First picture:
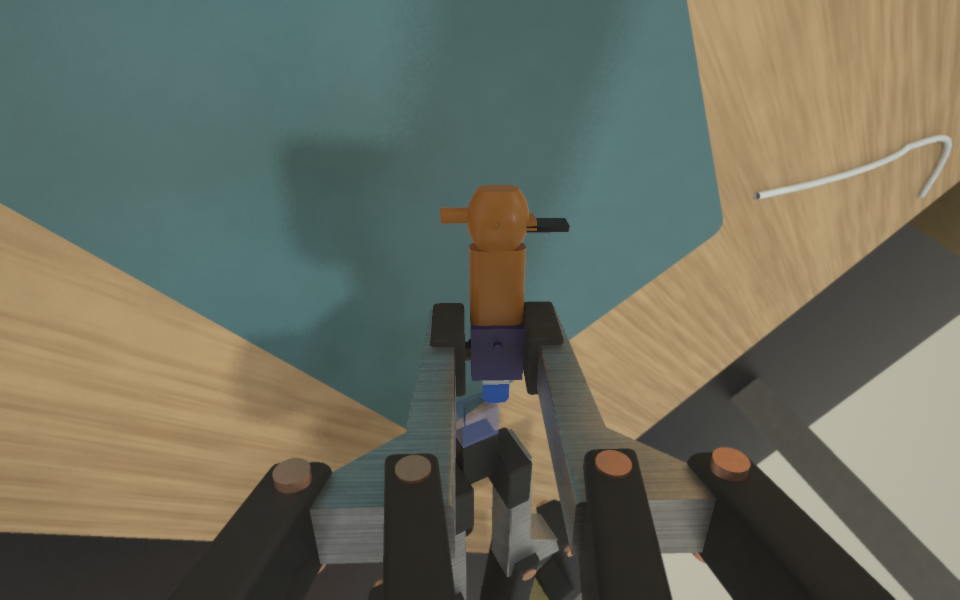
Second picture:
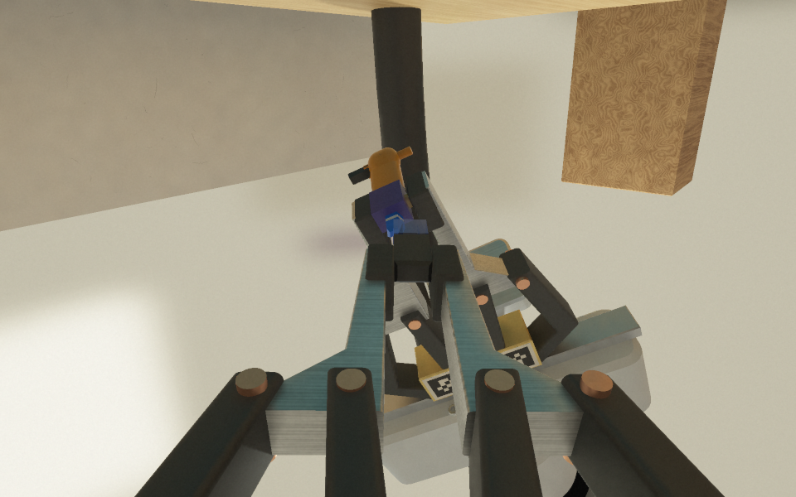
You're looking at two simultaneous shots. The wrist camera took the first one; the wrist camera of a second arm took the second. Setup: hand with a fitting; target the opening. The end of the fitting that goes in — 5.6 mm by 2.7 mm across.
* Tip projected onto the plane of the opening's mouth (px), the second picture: (395, 235)
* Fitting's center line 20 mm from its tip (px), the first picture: (496, 317)
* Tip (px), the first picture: (495, 400)
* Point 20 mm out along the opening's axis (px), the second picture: (407, 200)
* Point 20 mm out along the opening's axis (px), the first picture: (474, 334)
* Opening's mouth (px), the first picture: (474, 404)
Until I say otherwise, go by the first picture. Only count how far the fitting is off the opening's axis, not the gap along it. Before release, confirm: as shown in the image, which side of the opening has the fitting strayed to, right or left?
Right
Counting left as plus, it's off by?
-4.5 mm
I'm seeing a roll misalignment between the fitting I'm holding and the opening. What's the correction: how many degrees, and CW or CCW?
26° CCW
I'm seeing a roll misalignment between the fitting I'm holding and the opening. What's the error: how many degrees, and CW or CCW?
26° CW
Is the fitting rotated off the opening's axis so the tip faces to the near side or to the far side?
Near side
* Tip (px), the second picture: (395, 232)
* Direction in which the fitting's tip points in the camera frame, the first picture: [0.00, 0.90, 0.44]
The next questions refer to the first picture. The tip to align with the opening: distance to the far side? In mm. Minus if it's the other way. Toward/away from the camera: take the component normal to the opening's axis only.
0.0
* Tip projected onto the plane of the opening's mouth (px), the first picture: (495, 405)
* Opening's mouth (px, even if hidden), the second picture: (409, 228)
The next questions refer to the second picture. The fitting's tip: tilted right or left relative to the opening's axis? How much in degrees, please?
4 degrees right
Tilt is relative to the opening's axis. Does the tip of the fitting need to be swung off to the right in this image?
No.
